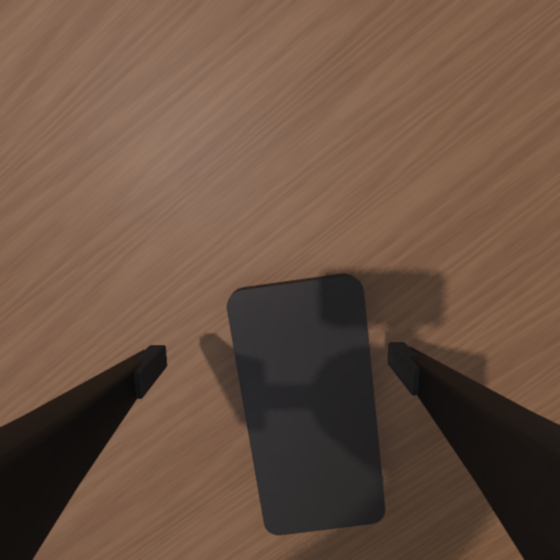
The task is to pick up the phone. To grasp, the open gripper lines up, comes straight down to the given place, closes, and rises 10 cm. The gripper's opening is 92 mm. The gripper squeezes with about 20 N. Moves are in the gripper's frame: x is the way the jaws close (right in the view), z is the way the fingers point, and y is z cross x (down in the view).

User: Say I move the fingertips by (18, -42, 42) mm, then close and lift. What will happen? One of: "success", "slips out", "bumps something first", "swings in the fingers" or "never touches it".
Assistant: never touches it

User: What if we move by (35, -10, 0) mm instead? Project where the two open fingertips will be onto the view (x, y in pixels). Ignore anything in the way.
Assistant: (250, 331) and (473, 328)

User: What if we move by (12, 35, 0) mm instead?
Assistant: (199, 432) and (410, 429)

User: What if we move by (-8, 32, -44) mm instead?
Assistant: (99, 513) and (404, 509)

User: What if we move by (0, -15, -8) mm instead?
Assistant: (157, 327) and (396, 325)

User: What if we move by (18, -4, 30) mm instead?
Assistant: (221, 324) and (403, 322)

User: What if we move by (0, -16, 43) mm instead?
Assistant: (191, 295) and (362, 293)
